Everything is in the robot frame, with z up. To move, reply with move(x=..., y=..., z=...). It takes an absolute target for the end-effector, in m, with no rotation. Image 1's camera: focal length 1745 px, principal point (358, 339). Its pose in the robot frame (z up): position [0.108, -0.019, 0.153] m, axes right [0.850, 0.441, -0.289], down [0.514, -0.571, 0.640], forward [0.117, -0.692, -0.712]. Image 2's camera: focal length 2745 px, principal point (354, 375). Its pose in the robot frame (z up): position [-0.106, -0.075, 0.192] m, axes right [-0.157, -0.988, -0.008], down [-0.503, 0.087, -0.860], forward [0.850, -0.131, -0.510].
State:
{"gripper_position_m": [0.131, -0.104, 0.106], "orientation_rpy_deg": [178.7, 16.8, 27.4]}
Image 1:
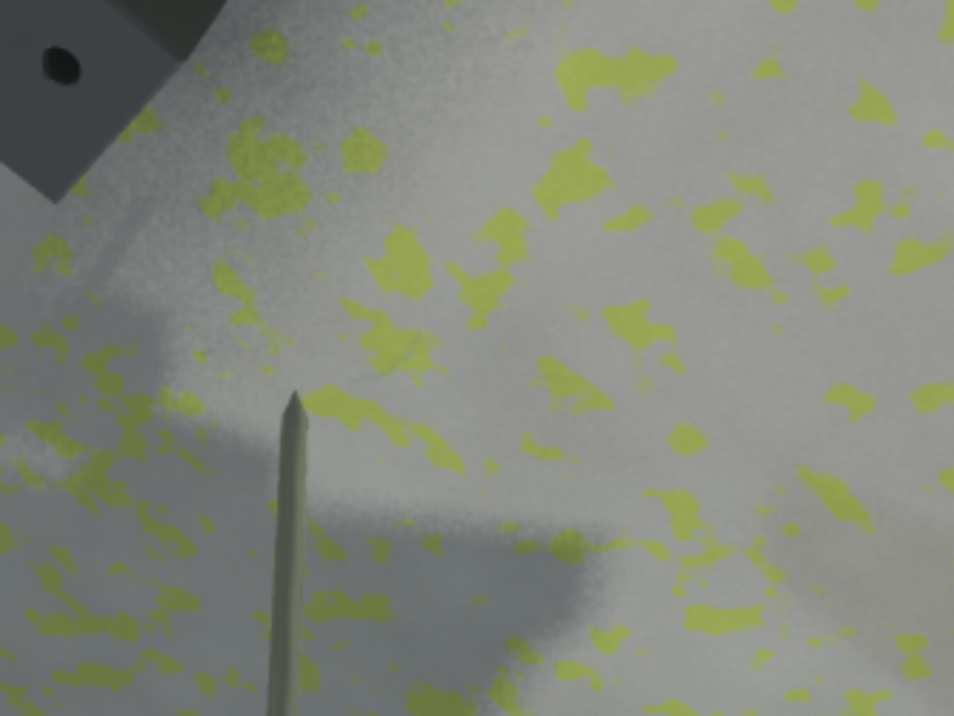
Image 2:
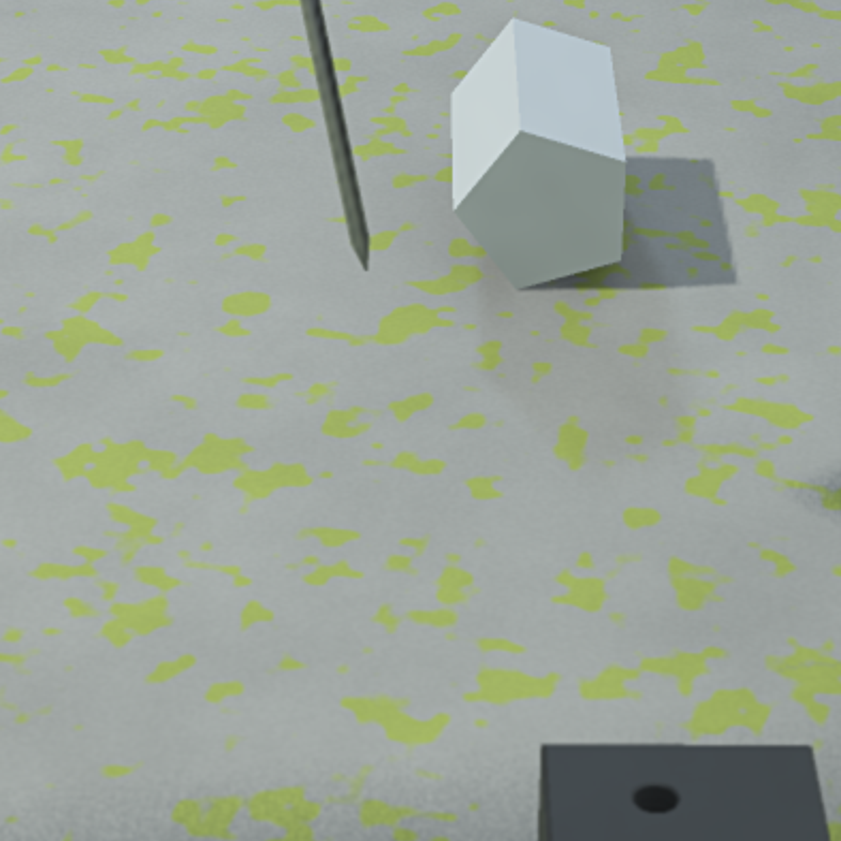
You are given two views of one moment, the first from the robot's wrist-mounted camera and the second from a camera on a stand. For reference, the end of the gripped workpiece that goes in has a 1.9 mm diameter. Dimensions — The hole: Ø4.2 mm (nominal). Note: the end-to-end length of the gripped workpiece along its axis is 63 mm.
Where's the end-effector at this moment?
[0.131, -0.104, 0.106]
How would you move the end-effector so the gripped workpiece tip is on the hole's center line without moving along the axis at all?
move(x=0.100, y=-0.126, z=0.106)
